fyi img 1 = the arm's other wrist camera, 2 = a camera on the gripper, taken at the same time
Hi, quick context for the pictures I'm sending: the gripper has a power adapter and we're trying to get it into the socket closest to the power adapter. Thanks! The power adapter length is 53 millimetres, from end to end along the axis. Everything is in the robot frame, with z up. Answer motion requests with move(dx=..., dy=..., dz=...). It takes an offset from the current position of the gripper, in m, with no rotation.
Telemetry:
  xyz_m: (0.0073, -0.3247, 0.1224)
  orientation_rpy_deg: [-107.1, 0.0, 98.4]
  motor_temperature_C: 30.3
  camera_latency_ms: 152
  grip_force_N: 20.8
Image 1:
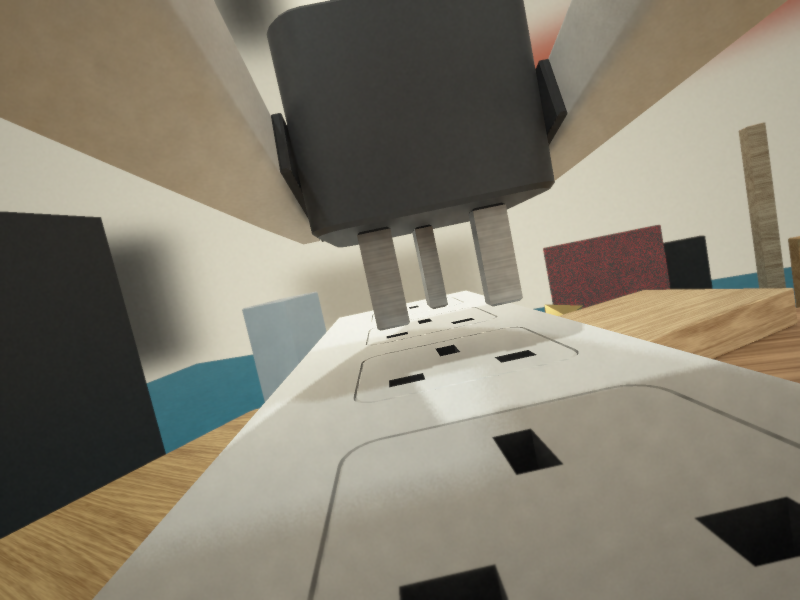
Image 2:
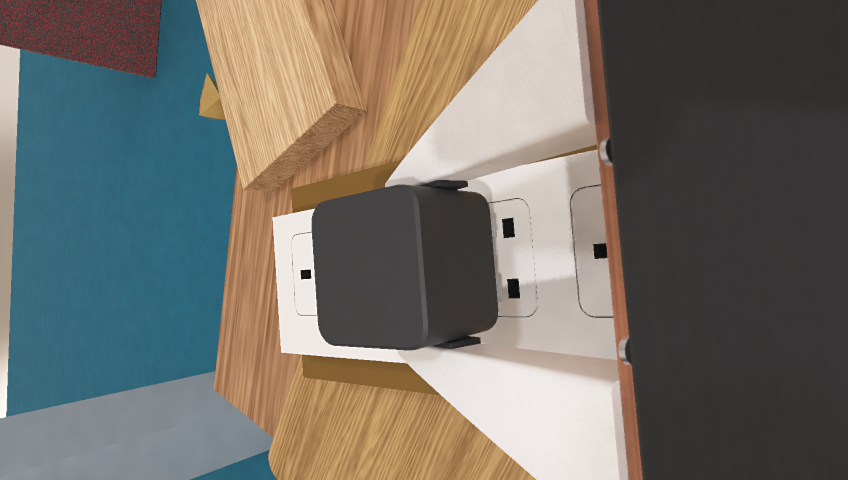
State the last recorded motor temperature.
30.3 C
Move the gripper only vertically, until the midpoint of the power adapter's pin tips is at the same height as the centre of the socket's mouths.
move(dx=0.0000, dy=0.0000, dz=-0.0108)
